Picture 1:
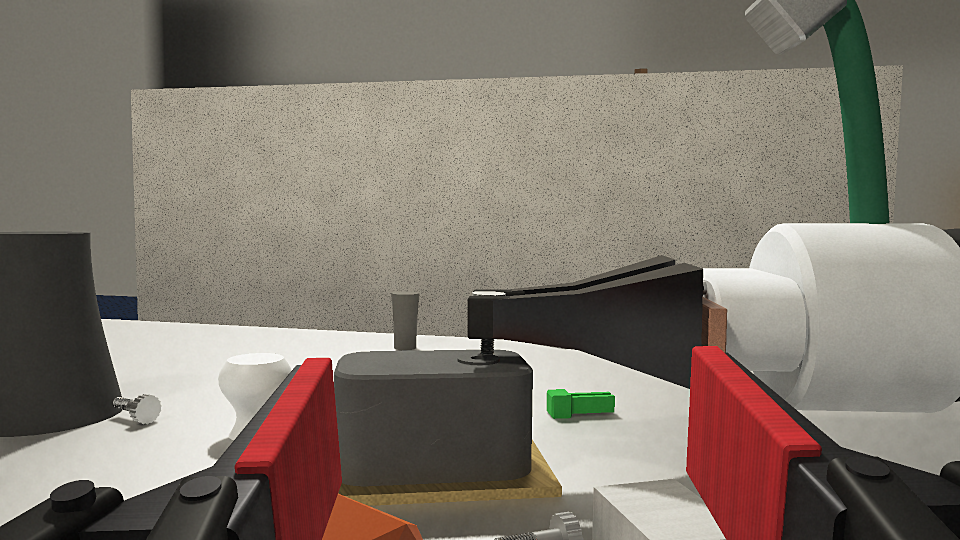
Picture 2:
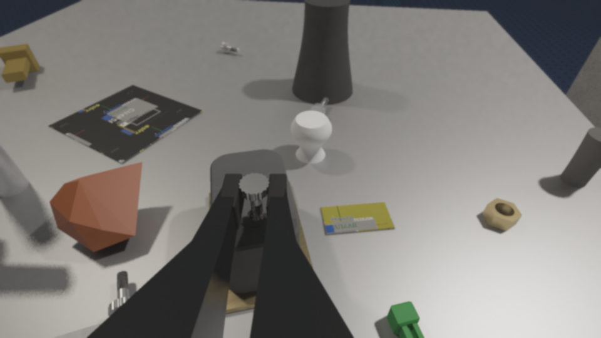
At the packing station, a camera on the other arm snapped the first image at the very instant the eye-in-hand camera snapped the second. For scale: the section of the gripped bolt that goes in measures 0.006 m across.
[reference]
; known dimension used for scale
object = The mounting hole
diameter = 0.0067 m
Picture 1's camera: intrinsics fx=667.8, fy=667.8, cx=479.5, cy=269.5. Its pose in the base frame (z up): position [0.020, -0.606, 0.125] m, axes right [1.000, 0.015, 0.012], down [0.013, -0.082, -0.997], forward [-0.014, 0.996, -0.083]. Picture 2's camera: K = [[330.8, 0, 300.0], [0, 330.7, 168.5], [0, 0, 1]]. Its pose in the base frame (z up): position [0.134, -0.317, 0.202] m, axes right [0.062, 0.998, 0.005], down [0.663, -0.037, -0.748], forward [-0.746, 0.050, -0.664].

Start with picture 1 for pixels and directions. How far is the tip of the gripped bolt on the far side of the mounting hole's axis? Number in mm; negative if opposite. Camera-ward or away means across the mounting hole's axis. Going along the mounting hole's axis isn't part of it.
2.6
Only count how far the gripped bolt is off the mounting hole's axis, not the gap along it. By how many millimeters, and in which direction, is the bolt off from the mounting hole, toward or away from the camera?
2.6 mm away from the camera
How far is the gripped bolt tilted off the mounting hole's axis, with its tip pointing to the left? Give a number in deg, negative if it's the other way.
1.2
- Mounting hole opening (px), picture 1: [478, 357]
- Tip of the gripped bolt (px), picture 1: [487, 353]
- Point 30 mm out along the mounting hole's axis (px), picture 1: [479, 285]
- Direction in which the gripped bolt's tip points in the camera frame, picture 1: [-0.03, 1.00, 0.08]
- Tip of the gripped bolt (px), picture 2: [257, 217]
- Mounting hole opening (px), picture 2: [253, 213]
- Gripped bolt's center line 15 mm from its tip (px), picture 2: [255, 197]
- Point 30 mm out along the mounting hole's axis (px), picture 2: [247, 172]
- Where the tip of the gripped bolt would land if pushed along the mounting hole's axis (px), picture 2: [258, 218]
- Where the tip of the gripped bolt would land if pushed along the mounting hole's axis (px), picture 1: [486, 356]
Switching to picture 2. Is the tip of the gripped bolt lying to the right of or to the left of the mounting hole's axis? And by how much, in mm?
2.2 mm right
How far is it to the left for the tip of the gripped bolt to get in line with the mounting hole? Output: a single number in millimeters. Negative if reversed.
2.2
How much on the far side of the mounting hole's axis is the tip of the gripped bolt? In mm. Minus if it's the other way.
-3.7
